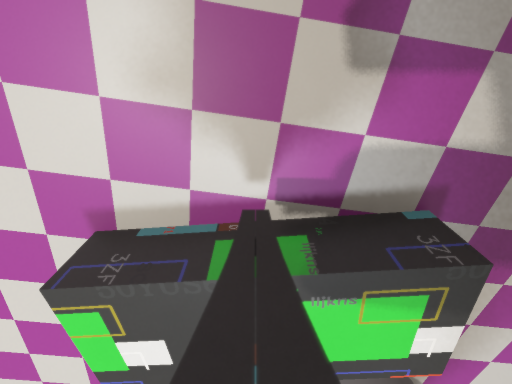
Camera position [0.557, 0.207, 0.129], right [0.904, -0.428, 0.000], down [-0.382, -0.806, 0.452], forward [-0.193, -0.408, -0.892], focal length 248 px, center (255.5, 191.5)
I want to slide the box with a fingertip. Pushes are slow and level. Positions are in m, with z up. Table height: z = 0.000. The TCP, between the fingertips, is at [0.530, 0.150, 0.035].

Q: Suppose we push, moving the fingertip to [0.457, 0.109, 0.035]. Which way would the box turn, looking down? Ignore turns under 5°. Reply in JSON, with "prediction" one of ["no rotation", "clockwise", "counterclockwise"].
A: {"prediction": "counterclockwise"}

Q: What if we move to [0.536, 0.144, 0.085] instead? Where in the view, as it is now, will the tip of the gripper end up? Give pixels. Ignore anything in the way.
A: [286, 332]
